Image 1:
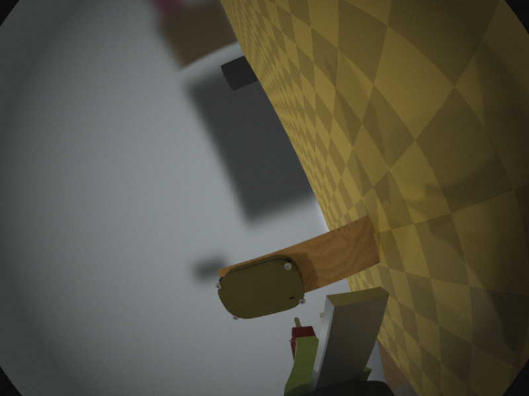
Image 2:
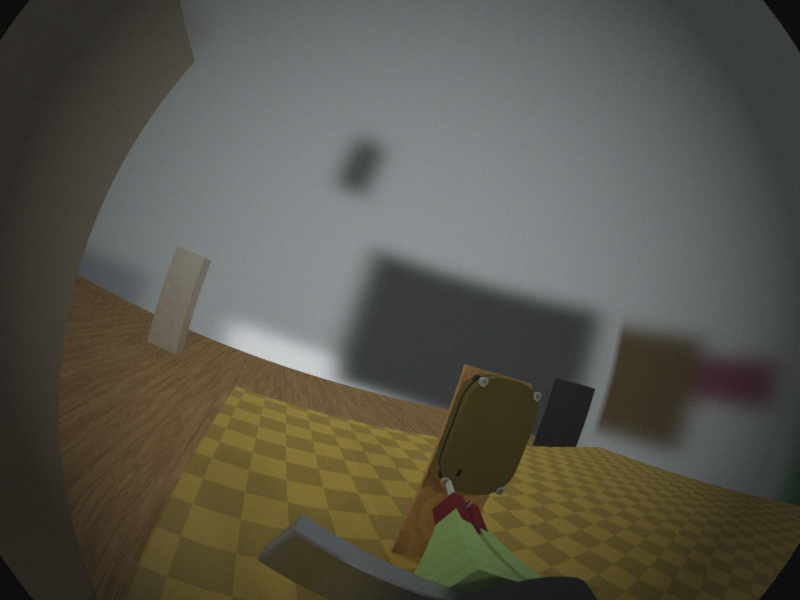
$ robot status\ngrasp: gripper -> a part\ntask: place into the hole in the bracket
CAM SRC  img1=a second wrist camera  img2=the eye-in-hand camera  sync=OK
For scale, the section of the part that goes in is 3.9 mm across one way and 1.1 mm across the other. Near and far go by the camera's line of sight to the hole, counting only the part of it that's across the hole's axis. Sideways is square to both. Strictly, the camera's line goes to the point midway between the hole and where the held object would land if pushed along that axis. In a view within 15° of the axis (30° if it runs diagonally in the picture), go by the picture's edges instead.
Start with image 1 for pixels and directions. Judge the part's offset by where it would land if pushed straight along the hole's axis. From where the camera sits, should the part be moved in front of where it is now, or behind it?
in front
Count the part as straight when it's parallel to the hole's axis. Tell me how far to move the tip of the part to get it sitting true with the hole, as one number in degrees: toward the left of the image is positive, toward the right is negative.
-7°
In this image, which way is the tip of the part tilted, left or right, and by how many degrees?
Left, 7 degrees
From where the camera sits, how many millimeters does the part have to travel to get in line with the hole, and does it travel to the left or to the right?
2.6 mm, to the left
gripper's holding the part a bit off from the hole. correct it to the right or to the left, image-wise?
to the left
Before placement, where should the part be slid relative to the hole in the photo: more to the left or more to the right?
It should be slid more to the left.
